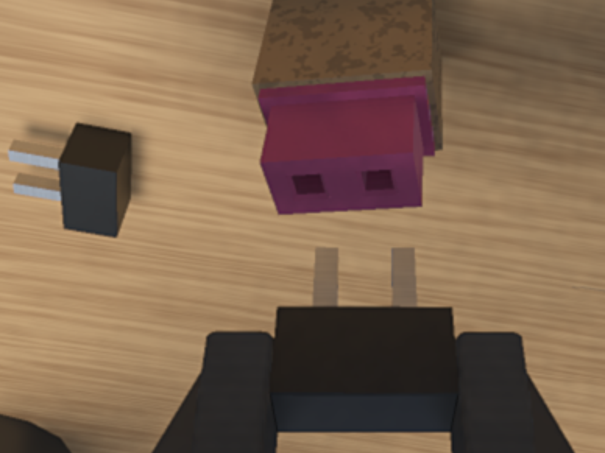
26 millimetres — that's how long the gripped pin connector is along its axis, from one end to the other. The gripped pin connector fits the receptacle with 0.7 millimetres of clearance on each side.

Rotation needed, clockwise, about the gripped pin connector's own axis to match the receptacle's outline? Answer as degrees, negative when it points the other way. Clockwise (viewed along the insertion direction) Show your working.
Across its leading end, its midline runs from [315, 253] to [414, 253]
Matched to the receptacle, that would run from [316, 257] to [413, 249]
So it's rolled about 10° clockwise
=> -10

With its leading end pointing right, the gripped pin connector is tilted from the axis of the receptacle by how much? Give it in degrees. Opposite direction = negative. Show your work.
Leading end at [365, 253]
20 mm back along its center line: [364, 372]
If it were straight, that would be at [356, 368]
The difference has a component of 8.9 px right
At about 7.06 px/mm, that's 8.9 / 7.06 = 1.3 mm
Its tail end leans asin(1.3 / 20) = 4° that way, so its leading end points left
=> -4

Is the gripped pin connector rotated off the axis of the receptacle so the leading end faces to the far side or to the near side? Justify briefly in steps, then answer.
Leading end at [365, 253]
20 mm back along its center line: [364, 372]
If it were straight, that would be at [356, 368]
The difference has a component of 3.9 px to the far side
At about 3.56 px/mm, that's 3.9 / 3.56 = 1.1 mm
Its tail end leans asin(1.1 / 20) = 3° that way, so its leading end points to the near side
=> near side

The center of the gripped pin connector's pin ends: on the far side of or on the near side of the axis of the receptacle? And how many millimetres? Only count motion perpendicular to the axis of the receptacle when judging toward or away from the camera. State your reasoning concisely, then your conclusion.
Leading end at [365, 253], receptacle at [342, 185]
Gap along the axis ≈ 13.1 mm
Pushed straight in, it lands at [369, 191]
Its miss has a component of 3.4 px to the far side
Scale that way ≈ 3.87 px/mm
Offset = 3.4 / 3.87 = 0.9 mm
=> 0.9 mm to the far side
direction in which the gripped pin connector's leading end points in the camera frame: [0.00, -0.73, 0.68]
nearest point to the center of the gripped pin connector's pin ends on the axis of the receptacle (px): [335, 247]
